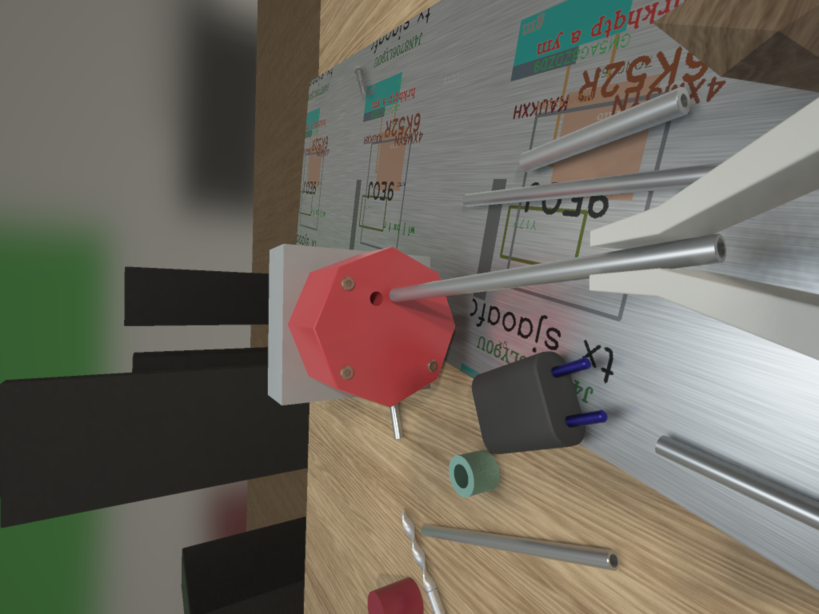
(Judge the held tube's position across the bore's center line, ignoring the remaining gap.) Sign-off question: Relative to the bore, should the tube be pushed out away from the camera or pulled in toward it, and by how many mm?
In toward the camera, 8 mm
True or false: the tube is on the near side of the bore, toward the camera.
False
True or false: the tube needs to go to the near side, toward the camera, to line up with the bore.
True
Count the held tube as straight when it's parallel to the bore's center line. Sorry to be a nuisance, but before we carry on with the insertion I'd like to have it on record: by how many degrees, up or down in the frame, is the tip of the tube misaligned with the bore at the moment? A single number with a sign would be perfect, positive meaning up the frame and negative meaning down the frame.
-3.6°
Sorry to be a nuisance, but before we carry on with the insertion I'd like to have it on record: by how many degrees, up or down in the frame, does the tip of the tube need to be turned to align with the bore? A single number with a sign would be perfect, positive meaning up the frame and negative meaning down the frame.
+3.6°
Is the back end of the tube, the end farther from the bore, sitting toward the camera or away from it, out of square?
Away from it
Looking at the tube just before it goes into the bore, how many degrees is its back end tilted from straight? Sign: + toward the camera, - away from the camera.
-4.0°
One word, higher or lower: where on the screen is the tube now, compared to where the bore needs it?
higher
